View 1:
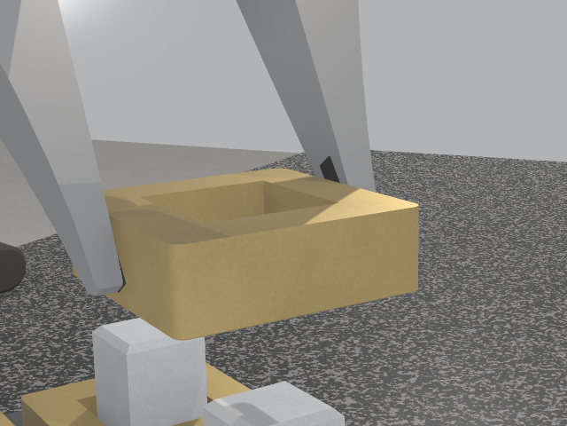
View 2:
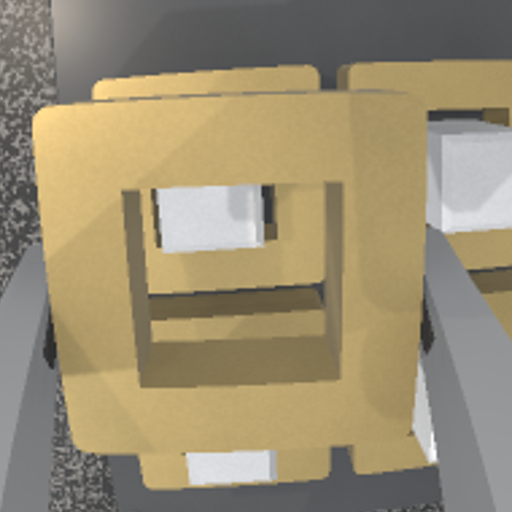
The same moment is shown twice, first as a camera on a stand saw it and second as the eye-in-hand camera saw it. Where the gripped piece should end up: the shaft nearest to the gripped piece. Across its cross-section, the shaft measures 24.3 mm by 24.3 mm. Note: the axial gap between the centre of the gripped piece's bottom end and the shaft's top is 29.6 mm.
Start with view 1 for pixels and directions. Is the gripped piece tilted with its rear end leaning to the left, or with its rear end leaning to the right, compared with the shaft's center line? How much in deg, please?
0.0°
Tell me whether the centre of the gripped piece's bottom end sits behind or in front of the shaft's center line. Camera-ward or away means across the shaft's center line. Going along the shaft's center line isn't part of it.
behind
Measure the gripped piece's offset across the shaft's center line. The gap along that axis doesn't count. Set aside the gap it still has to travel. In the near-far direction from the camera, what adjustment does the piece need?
Move it nearer the camera.
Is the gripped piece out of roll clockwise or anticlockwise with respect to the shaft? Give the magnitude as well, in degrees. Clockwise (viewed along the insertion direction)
clockwise, 1.7°
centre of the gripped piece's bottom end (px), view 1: (239, 281)
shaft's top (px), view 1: (272, 403)
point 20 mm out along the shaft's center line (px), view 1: (270, 322)
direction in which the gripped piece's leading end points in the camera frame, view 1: [0.02, 0.98, 0.22]
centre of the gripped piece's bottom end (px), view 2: (235, 256)
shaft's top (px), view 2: (209, 201)
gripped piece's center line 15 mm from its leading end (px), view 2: (236, 282)
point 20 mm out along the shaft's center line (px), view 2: (206, 221)
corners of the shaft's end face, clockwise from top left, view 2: (161, 161), (251, 154), (256, 241), (169, 246)
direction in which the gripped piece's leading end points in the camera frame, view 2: [-0.02, -0.22, 0.98]
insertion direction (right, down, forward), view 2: [-0.02, -0.22, 0.98]
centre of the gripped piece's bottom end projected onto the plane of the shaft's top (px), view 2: (233, 220)
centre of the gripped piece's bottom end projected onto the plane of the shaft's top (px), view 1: (243, 402)
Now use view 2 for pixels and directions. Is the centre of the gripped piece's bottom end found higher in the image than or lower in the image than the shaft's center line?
lower
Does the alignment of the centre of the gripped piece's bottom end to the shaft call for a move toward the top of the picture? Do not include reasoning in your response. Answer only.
yes
